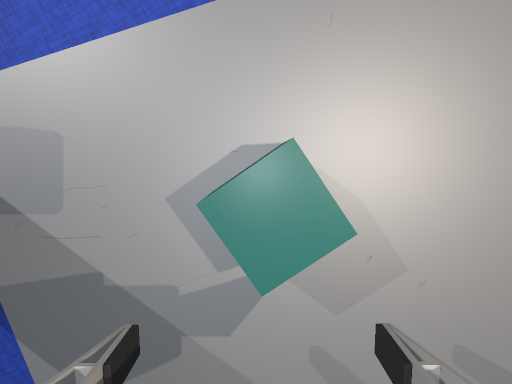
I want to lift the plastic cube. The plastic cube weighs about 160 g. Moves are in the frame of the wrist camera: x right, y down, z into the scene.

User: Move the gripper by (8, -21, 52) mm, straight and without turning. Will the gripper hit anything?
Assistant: No.

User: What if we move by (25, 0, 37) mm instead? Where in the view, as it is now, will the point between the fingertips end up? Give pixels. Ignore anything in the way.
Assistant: (307, 302)

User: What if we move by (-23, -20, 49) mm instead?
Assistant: (214, 258)
